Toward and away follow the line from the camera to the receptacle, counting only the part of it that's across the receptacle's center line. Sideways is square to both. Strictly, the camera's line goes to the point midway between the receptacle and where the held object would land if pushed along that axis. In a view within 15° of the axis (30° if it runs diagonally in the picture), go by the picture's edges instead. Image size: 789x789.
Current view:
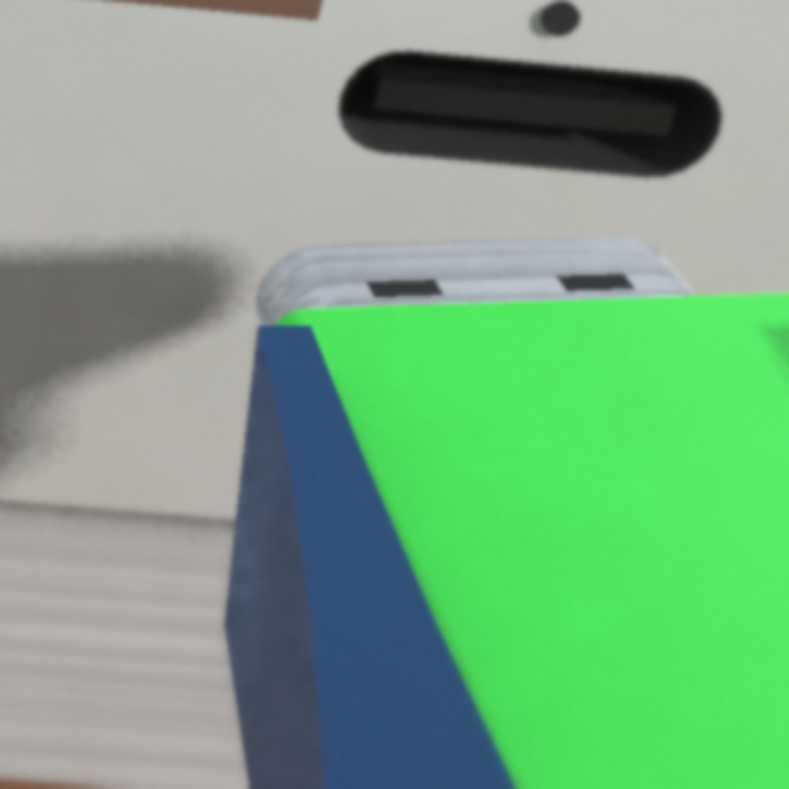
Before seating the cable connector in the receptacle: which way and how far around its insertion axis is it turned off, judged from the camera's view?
counterclockwise 6°
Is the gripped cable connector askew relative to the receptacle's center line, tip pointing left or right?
left
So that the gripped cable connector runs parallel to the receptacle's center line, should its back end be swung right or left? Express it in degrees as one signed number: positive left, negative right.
2
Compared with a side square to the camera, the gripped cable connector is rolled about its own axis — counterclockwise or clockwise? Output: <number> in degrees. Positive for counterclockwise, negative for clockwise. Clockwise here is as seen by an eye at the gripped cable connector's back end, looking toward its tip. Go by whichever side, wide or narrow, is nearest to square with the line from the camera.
-33
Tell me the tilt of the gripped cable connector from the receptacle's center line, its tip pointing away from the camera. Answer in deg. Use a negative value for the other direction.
-2
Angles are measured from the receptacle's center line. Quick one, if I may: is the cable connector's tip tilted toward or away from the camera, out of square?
Toward
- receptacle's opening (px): (530, 115)
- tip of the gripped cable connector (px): (461, 288)
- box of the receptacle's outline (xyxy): [338, 50, 722, 178]
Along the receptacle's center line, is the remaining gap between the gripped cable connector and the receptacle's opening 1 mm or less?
no
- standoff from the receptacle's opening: 12.5 mm
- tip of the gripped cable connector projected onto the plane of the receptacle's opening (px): (391, 155)
